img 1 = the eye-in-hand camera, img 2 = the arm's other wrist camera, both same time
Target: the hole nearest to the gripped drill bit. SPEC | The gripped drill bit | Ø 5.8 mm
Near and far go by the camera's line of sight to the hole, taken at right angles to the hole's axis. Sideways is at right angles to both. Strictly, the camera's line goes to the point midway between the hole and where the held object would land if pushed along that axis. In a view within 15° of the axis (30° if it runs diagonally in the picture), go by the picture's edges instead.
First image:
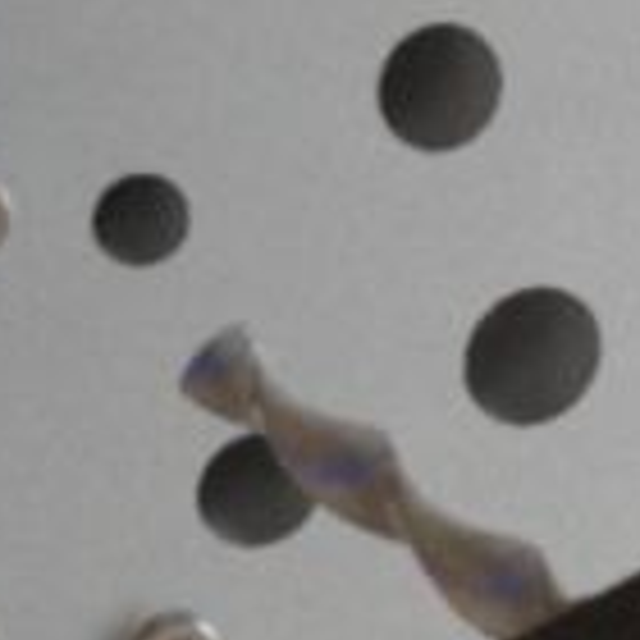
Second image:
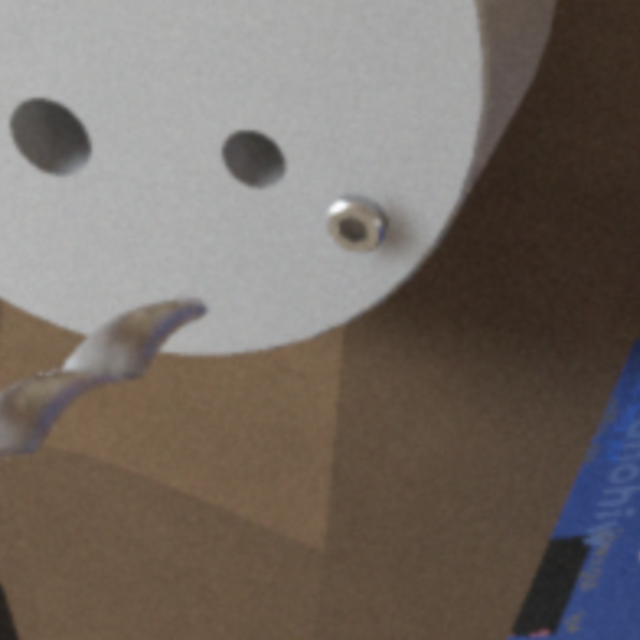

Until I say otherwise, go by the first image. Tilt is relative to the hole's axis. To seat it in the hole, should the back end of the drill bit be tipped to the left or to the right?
left
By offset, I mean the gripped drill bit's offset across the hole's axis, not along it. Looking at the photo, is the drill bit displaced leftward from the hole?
Yes
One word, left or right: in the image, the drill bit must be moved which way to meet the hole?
right
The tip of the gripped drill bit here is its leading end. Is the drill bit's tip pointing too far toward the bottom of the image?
No
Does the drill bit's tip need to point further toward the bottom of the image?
Yes
